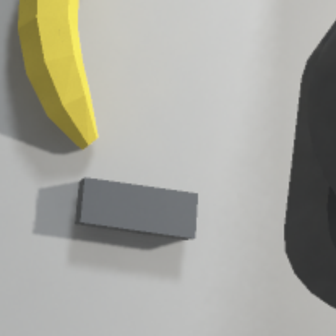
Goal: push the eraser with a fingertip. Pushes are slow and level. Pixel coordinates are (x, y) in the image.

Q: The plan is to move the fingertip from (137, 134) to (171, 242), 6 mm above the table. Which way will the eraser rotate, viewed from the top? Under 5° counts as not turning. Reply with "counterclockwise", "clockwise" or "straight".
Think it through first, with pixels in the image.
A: In the image, it goes mostly down.
The center of mass is at (135, 209).
The push's line passes right of the center of mass.
Pushing down, right of the center of mass, turns it clockwise.
Answer: clockwise
